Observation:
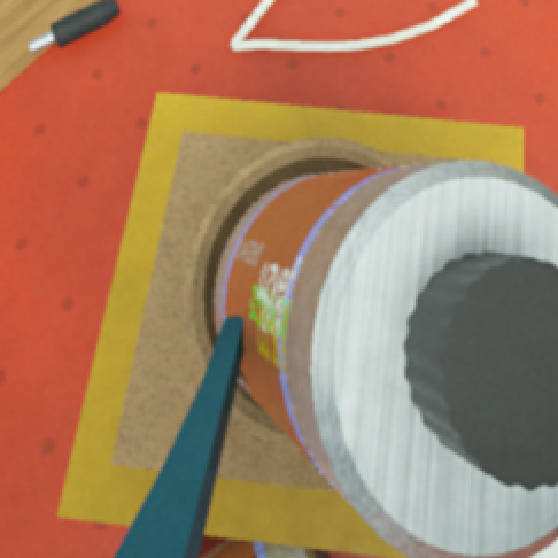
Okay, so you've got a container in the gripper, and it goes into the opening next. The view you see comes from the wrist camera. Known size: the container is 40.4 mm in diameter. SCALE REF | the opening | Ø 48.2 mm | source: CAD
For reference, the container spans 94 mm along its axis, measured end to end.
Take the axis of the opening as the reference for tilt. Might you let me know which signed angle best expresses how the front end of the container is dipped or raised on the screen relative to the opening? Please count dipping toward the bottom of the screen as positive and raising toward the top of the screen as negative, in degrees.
-7.8°

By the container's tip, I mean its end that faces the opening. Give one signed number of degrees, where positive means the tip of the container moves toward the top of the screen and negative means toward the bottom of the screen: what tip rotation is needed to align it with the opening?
-7.8

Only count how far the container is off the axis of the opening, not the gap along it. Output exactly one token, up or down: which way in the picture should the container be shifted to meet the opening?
up

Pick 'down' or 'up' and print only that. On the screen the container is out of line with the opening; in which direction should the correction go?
up

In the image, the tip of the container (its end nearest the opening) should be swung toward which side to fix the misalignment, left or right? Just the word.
right

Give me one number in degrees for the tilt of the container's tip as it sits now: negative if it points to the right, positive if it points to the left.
+18.0°

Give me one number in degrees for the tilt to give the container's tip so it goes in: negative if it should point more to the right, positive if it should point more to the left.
-18.0°
